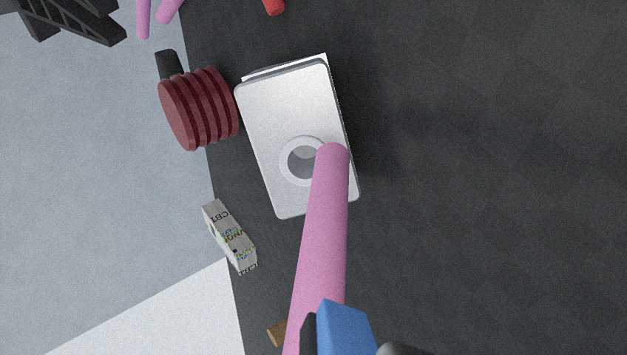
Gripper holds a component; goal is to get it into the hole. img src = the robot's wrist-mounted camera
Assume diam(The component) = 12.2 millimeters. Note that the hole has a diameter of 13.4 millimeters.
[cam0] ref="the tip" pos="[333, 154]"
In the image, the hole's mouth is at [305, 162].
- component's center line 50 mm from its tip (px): [322, 257]
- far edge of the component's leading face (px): [334, 165]
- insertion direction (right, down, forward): [-0.01, -0.34, 0.94]
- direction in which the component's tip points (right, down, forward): [0.10, -0.58, 0.81]
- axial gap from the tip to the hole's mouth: 2.6 mm
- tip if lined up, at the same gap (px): [305, 164]
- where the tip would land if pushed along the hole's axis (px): [332, 152]

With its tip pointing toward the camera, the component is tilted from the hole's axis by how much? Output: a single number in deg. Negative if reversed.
15.1

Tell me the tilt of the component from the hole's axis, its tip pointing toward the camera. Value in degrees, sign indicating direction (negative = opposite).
15.1

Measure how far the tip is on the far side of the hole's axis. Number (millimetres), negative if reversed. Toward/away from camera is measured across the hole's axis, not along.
-2.9

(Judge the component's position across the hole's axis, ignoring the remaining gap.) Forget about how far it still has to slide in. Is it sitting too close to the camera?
Yes

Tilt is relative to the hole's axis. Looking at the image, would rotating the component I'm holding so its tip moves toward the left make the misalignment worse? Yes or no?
No

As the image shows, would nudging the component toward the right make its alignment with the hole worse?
Yes

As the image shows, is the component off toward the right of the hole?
Yes
